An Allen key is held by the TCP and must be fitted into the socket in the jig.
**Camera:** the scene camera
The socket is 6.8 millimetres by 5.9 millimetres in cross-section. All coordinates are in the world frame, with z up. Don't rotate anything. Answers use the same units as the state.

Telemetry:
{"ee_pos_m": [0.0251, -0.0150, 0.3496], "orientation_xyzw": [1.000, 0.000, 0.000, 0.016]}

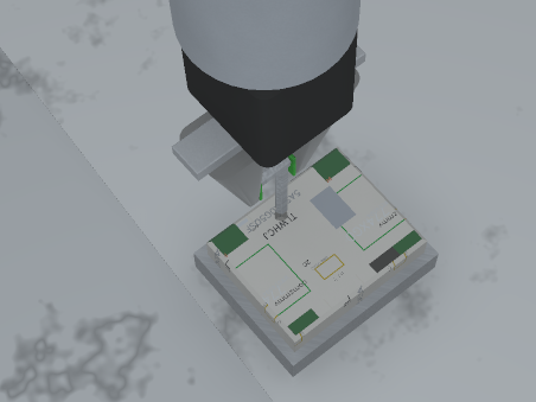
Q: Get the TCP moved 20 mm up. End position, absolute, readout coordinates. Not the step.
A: [0.0251, -0.0150, 0.3696]
